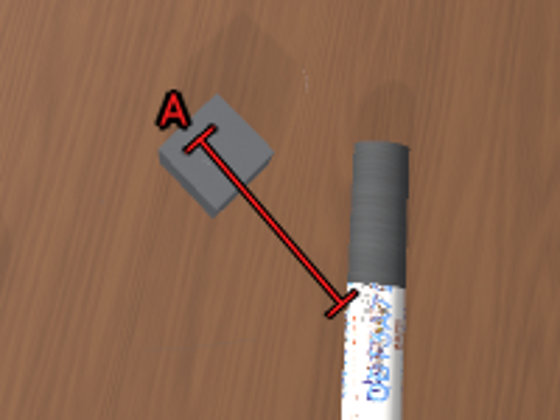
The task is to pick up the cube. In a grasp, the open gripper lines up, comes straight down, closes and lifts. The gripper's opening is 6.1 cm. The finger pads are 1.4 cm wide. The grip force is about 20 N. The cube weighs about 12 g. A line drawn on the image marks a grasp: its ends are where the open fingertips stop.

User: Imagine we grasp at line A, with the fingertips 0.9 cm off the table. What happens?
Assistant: A finger hits the cube on the way in.
